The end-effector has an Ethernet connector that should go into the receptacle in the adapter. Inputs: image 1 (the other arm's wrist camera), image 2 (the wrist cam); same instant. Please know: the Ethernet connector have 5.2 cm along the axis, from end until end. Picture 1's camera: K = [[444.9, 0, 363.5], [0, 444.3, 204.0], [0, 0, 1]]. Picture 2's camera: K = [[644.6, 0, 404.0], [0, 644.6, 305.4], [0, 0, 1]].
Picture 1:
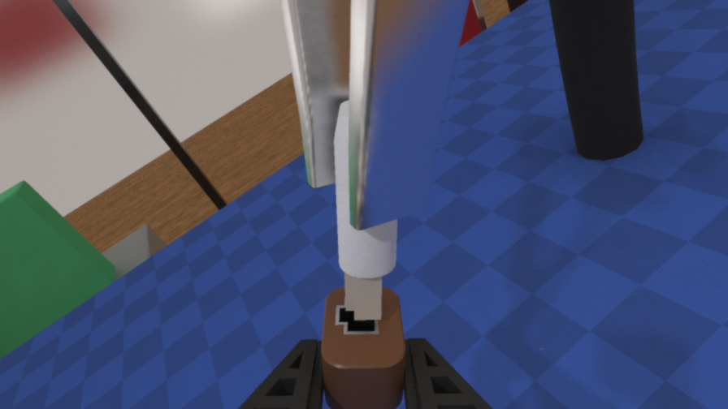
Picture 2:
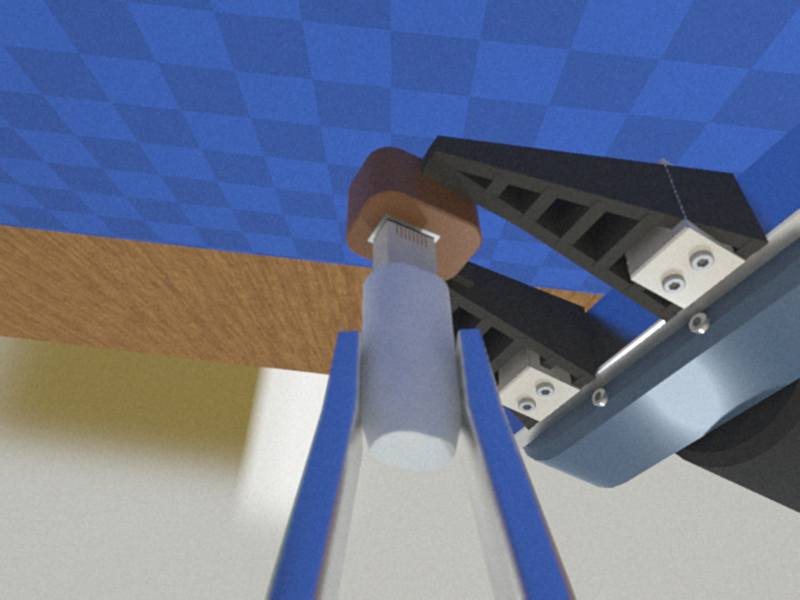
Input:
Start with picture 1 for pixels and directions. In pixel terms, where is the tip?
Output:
(367, 304)
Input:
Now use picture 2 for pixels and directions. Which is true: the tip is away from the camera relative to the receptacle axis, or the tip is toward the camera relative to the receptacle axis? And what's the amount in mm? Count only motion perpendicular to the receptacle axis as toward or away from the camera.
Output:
1.9 mm toward
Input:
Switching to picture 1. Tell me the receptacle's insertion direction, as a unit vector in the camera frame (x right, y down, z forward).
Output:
[0.01, 0.87, 0.49]
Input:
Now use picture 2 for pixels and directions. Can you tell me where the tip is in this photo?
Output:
(403, 239)
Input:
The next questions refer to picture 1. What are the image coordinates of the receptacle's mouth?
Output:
(361, 314)
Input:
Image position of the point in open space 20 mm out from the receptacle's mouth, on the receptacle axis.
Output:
(360, 251)
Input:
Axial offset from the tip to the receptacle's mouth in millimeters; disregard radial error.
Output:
2.5 mm
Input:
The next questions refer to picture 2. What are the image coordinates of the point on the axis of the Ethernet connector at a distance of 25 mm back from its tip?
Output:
(407, 326)
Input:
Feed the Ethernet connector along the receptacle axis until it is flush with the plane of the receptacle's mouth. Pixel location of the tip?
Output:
(403, 231)
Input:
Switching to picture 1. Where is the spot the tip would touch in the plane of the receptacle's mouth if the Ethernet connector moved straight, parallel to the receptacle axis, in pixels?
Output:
(367, 311)
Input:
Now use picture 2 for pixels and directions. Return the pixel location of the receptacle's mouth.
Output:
(403, 238)
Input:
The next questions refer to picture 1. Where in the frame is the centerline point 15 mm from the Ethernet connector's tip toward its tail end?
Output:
(367, 257)
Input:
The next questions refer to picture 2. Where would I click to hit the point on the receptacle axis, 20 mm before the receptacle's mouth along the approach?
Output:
(406, 304)
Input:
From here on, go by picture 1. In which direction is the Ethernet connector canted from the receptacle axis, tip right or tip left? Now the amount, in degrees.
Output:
0°
